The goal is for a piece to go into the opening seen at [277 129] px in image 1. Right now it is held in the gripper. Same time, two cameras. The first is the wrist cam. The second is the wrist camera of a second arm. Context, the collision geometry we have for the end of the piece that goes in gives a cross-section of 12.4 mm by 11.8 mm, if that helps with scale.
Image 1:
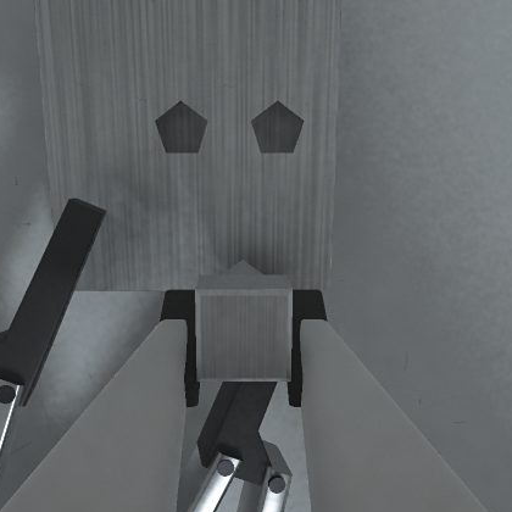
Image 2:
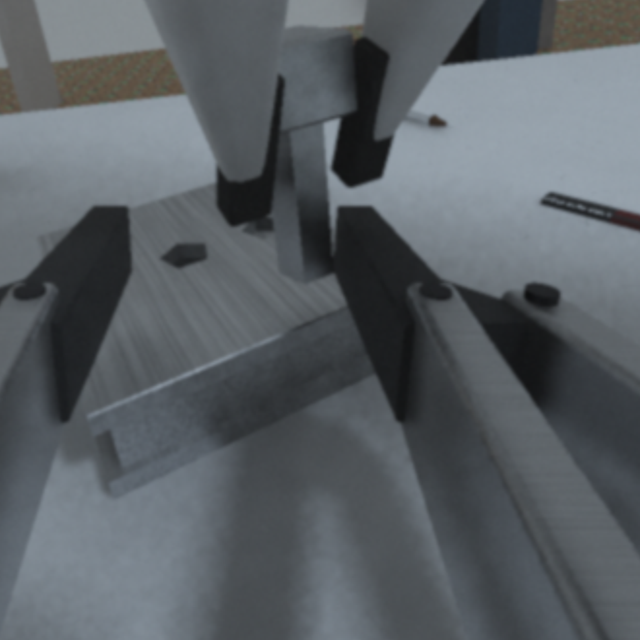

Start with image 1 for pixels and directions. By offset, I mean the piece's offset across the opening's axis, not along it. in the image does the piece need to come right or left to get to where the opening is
right

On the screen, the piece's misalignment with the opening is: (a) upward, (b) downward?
(b) downward

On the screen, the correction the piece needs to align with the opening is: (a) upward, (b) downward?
(a) upward

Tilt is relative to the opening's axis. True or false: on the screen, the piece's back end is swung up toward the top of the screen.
True

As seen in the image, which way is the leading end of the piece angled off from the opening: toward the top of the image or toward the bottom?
bottom
